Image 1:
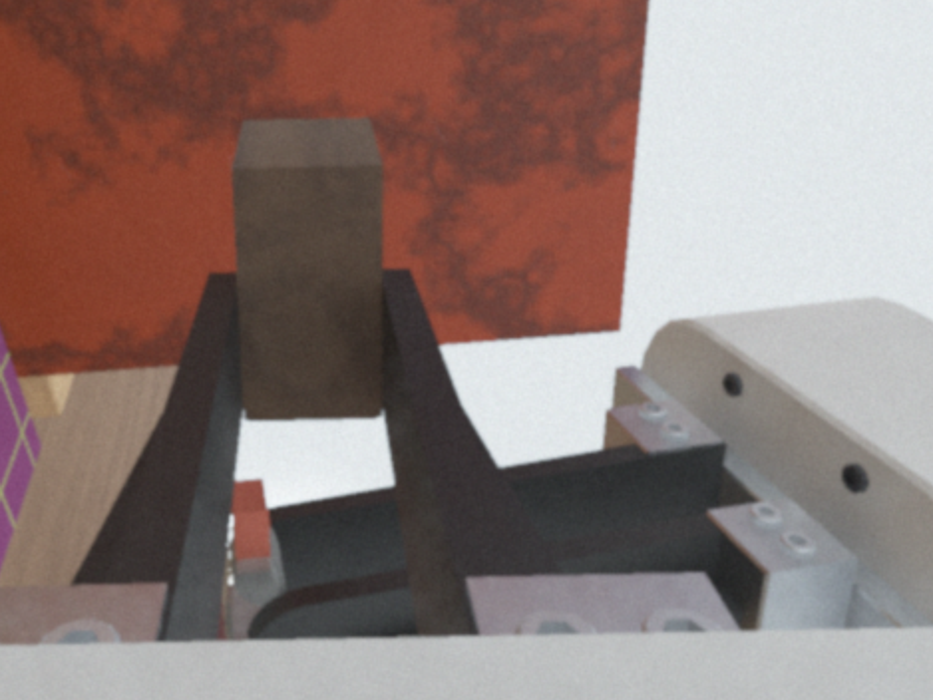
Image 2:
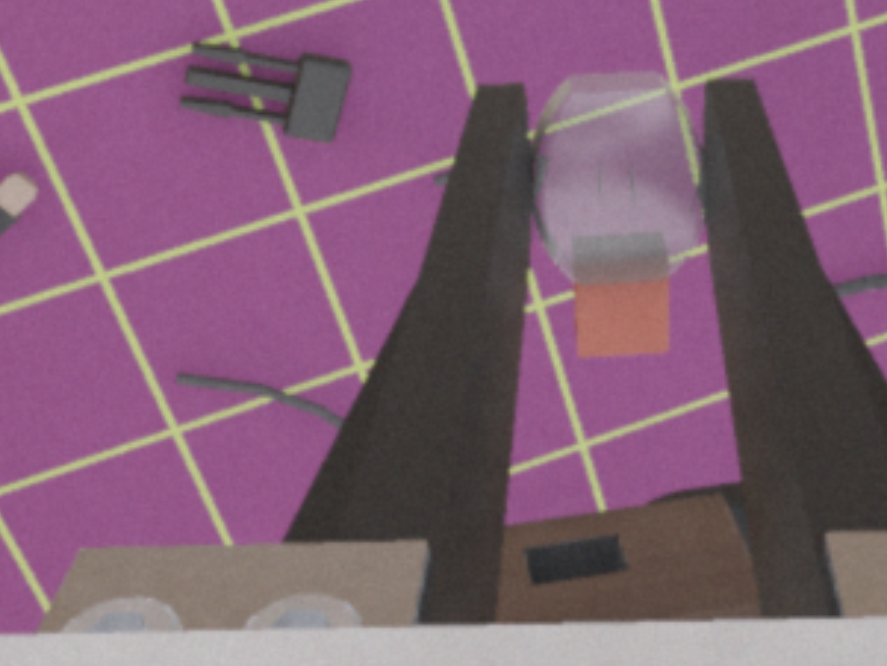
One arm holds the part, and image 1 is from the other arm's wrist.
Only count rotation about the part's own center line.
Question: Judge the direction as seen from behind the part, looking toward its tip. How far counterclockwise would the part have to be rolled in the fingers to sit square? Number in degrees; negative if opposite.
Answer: -4
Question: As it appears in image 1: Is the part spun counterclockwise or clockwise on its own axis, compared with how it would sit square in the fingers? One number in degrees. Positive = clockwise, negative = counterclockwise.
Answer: 4
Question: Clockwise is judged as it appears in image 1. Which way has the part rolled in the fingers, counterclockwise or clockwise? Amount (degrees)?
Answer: Clockwise, 4 degrees
